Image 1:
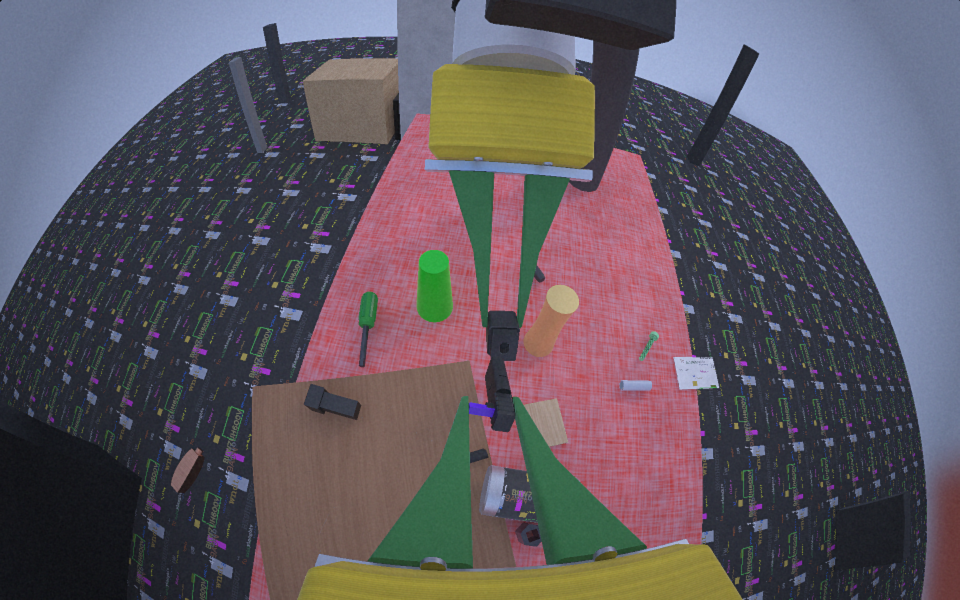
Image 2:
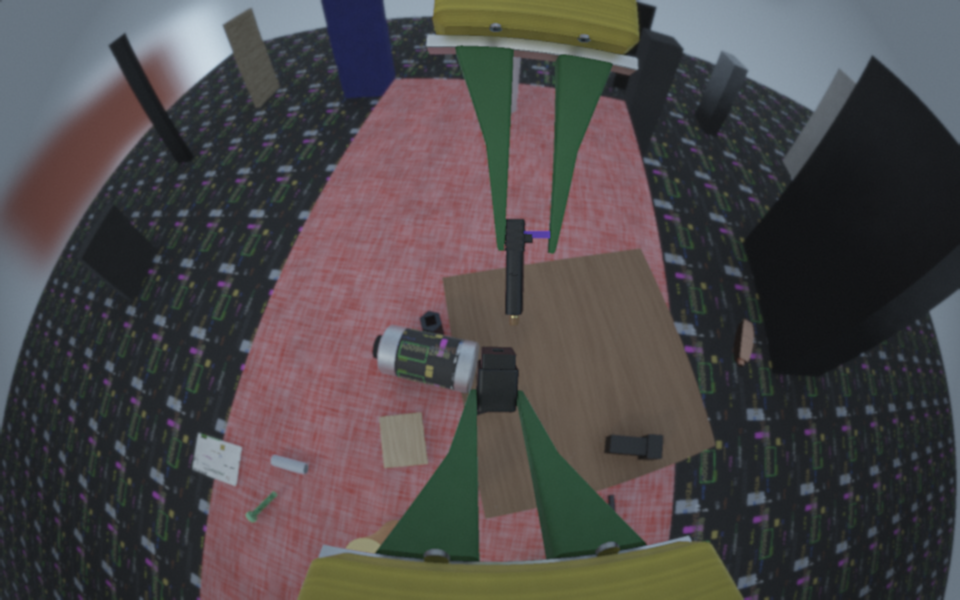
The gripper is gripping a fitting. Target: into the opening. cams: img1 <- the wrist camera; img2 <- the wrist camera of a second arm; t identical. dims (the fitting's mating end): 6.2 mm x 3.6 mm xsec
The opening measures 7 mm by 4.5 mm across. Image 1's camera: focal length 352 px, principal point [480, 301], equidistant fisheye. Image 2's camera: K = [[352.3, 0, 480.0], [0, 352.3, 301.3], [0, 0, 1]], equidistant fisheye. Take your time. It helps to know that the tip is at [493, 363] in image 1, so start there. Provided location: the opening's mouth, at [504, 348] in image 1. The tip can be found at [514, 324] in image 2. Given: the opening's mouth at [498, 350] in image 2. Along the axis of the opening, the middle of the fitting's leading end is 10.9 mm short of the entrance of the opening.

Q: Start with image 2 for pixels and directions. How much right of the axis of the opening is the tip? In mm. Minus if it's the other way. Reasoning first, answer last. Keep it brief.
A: Tip at [514, 324], opening at [498, 350]
Gap along the axis ≈ 10.9 mm
Pushed straight in, it lands at [512, 350]
Its miss has a component of 14.6 px right
Scale that way ≈ 2.41 px/mm
Offset = 14.6 / 2.41 = 6.1 mm
So: +6.1
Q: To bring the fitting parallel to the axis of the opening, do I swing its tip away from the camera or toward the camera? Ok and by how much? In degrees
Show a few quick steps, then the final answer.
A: If it were straight, the fitting would be seen about 83° from end-on
It's seen about 79° from end-on
Its back end leans 83 - 79 = 4° toward the camera, so its tip points away from the camera
So: toward, 4°
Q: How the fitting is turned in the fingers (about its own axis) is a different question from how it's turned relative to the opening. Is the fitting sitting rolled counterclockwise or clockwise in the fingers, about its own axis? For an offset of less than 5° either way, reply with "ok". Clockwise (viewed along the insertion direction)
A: clockwise
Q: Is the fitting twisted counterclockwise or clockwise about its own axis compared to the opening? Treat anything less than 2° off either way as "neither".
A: clockwise
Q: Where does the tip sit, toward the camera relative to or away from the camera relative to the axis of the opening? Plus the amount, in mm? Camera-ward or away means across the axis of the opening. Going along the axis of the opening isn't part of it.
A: away, 2.2 mm
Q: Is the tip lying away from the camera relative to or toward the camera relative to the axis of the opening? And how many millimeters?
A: away, 2.2 mm
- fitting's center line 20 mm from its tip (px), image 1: [497, 388]
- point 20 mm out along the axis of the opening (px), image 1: [508, 372]
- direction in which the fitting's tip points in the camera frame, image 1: [-0.07, -0.40, 0.92]
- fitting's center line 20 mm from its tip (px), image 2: [515, 275]
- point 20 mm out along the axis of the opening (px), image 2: [500, 301]
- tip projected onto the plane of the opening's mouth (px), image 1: [492, 350]
